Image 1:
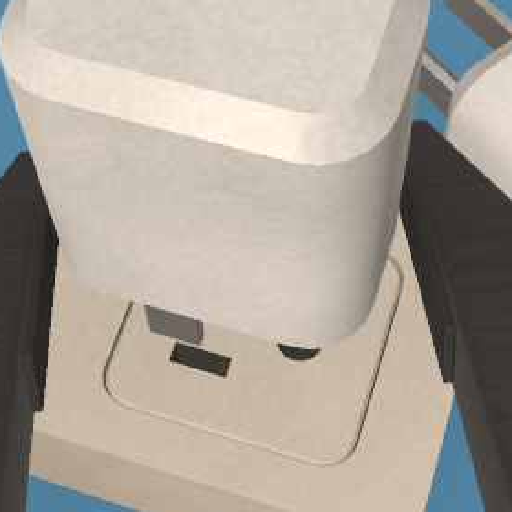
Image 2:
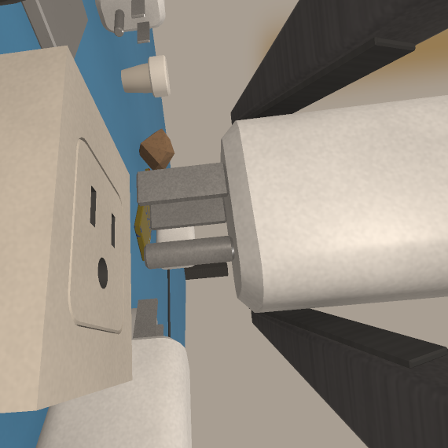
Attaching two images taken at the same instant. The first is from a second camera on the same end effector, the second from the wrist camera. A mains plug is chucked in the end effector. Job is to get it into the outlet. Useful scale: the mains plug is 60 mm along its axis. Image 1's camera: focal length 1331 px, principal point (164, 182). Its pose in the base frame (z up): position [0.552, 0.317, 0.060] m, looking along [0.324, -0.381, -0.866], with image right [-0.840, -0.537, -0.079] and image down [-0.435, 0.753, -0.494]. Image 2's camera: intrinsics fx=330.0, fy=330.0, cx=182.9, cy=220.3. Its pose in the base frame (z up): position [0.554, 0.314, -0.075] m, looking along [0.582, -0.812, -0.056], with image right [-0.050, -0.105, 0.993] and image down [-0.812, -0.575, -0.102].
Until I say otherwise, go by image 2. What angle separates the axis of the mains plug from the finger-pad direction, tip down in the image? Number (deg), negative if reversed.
0
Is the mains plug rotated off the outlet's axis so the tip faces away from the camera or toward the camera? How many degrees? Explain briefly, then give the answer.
If it were straight, the mains plug would be seen about 80° from end-on
It's seen about 80° from end-on
Its tail end leans 80 - 80 = 0°
=> 0°
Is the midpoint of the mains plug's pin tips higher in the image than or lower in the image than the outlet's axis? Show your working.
Tip at (144, 227), outlet at (103, 243)
Gap along the axis ≈ 8.4 mm
Pushed straight in, it lands at (102, 231)
Its miss has a component of 11.8 px up in the image
Scale that way ≈ 5.11 px/mm
Offset = 11.8 / 5.11 = 2.3 mm
=> Higher
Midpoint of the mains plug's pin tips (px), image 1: (234, 299)
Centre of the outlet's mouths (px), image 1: (254, 325)
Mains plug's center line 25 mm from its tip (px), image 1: (226, 200)
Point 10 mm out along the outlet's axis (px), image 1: (253, 292)
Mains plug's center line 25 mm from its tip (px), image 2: (274, 214)
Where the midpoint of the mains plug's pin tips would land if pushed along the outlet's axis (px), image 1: (236, 327)
